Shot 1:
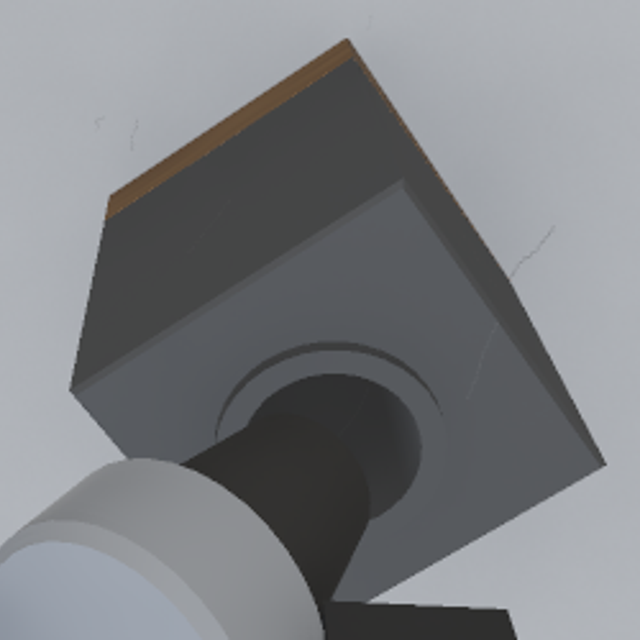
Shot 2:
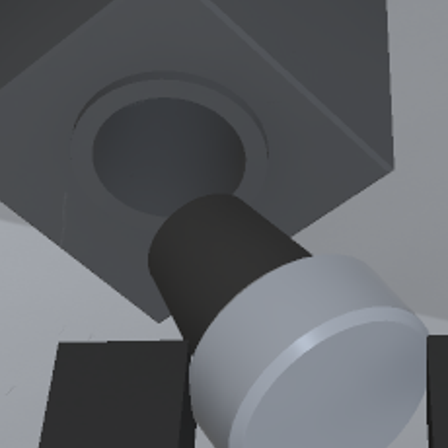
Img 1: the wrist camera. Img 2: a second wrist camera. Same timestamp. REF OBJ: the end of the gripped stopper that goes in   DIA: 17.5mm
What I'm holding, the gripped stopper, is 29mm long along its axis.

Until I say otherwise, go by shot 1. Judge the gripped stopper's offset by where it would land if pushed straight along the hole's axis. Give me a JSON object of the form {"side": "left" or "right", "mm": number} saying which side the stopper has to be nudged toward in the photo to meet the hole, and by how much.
{"side": "right", "mm": 3.2}
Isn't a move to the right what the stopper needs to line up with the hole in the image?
Yes
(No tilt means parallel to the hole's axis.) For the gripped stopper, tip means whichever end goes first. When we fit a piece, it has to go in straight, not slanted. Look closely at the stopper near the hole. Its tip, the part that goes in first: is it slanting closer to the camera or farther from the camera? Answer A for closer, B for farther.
B
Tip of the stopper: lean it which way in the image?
Left
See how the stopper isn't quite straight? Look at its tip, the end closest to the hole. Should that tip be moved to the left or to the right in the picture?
Left
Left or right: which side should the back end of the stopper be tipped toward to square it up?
Right
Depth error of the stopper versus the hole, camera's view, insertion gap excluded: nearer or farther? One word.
nearer
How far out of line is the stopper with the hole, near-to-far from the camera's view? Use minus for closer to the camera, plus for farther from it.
-4.7 mm
